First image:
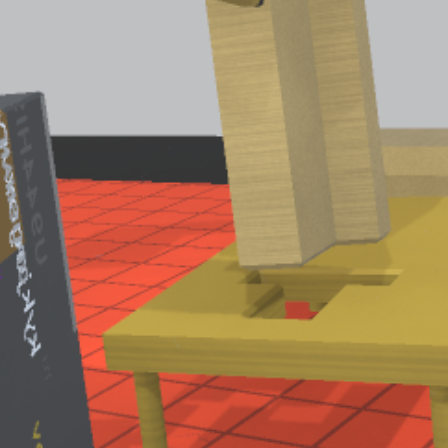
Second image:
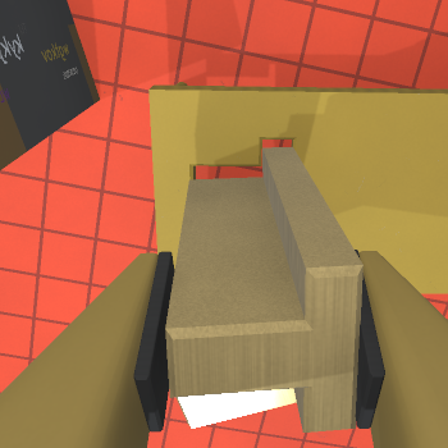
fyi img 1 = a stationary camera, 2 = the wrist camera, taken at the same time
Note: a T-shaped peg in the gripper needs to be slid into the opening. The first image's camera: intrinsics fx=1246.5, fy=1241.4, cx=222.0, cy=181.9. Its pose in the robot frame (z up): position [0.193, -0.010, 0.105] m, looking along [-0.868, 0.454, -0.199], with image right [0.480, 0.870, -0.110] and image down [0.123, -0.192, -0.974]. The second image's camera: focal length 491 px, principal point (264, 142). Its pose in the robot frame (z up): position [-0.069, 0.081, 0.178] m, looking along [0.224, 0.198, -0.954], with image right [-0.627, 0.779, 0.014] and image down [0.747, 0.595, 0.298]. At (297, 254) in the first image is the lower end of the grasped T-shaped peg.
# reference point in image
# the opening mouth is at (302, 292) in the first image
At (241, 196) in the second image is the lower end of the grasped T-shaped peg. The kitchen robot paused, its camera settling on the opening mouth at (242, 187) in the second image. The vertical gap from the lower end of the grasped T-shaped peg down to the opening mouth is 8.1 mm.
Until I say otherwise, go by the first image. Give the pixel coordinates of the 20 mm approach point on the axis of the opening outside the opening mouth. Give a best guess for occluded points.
(293, 197)
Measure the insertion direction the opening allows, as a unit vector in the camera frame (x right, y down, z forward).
[0.11, 0.97, 0.20]
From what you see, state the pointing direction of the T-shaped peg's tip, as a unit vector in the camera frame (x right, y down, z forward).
[0.13, 0.99, 0.10]
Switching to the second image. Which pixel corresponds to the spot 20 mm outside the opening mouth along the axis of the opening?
(240, 214)
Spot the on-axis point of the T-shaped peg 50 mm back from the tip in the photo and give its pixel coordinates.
(253, 280)
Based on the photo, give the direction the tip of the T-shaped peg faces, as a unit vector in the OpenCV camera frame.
[-0.10, -0.25, 0.96]
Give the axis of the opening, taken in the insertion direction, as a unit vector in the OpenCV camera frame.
[-0.01, -0.30, 0.95]
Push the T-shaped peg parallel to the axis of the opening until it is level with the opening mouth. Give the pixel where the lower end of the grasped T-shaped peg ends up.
(242, 186)
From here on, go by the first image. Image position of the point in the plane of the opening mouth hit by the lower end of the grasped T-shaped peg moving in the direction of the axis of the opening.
(301, 292)
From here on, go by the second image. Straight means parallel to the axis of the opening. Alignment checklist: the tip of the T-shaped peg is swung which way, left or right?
left
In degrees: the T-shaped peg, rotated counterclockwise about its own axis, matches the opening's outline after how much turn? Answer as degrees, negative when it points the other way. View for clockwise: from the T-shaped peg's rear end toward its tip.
-1
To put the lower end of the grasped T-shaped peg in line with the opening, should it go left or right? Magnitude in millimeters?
0 mm
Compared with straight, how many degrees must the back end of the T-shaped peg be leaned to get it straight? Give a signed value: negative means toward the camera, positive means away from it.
+3°
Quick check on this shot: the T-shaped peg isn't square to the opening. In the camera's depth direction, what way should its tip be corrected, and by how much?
Toward the camera, 3°
